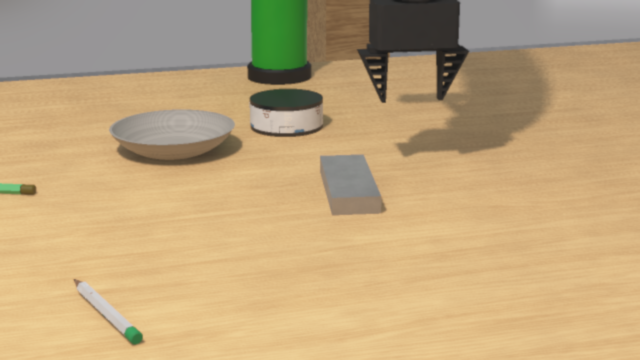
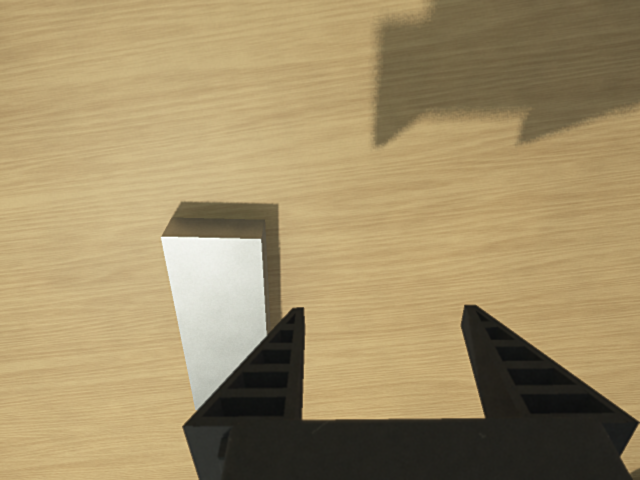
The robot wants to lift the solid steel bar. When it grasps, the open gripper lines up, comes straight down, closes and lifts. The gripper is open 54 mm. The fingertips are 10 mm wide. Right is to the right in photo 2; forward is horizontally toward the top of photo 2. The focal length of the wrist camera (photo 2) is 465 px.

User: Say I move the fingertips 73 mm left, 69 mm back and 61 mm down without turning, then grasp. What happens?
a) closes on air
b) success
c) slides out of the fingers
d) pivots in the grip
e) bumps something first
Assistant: b

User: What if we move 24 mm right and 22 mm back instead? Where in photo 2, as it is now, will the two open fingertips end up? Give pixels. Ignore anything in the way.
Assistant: (370, 362) and (517, 360)

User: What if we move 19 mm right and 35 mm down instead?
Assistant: (355, 258) and (488, 256)
